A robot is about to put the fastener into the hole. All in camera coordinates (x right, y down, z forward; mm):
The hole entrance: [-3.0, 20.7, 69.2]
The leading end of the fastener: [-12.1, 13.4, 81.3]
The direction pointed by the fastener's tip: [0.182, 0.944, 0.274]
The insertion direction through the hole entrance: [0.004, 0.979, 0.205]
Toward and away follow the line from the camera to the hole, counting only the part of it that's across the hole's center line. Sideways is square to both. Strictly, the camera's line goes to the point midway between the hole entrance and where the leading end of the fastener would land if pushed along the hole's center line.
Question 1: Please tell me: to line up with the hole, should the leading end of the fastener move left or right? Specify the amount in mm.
8 mm right

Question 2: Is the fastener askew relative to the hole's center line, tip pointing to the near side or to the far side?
far side

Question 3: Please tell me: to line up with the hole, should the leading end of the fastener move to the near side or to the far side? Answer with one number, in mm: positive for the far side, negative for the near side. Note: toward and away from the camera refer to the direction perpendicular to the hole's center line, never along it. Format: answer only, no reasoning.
-14

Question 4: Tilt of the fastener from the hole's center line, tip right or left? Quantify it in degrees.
11° right
